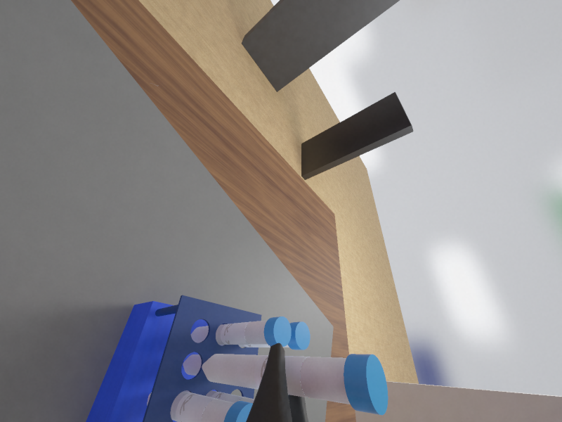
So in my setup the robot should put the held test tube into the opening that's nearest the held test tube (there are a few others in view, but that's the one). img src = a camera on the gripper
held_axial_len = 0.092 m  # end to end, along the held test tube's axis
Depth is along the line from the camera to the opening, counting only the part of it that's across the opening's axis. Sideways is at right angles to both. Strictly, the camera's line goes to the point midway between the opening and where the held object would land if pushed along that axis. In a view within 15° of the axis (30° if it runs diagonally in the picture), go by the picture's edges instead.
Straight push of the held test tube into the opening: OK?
Yes. It's lined up and straight, so guide it straight in.
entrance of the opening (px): [192, 365]
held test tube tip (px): [204, 366]
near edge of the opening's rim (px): [182, 364]
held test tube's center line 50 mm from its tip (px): [272, 372]
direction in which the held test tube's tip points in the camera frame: [-0.74, 0.35, 0.57]
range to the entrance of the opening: 15.8 cm
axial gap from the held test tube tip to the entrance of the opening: 12.1 mm
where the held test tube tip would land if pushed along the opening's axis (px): [192, 365]
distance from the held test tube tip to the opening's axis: 0.1 mm
